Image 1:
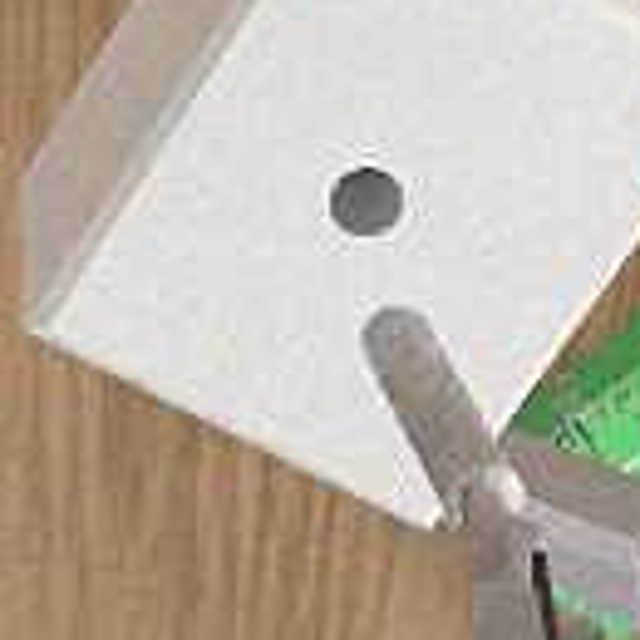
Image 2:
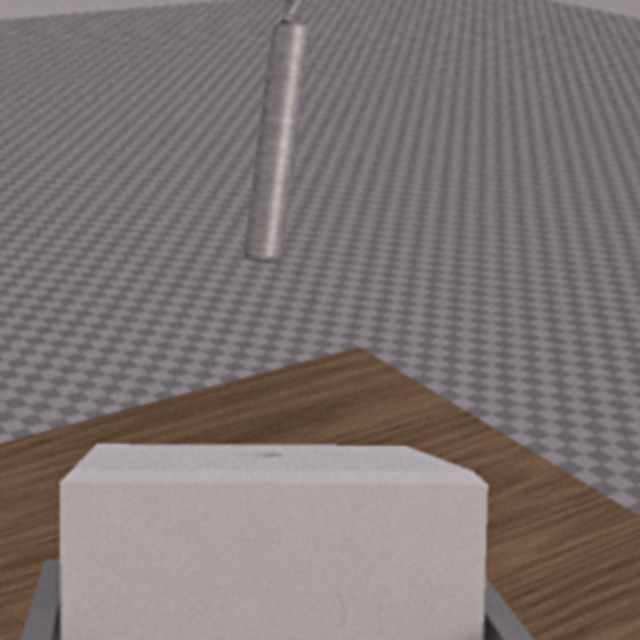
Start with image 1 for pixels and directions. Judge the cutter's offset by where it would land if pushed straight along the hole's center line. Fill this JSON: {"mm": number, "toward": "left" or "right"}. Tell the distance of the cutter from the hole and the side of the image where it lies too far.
{"mm": 0.8, "toward": "left"}
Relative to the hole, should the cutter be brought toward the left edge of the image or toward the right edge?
It should be brought toward the right edge.
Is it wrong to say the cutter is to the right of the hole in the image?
Yes
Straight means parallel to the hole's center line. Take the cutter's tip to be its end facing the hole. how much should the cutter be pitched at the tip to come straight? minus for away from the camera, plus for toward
+5°
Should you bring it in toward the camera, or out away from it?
Out away from it
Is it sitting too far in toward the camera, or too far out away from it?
Too far in toward the camera
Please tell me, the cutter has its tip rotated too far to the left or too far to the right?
Too far to the left.
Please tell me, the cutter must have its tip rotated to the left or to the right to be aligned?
To the right.
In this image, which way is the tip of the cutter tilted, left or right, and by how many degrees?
Left, 5 degrees
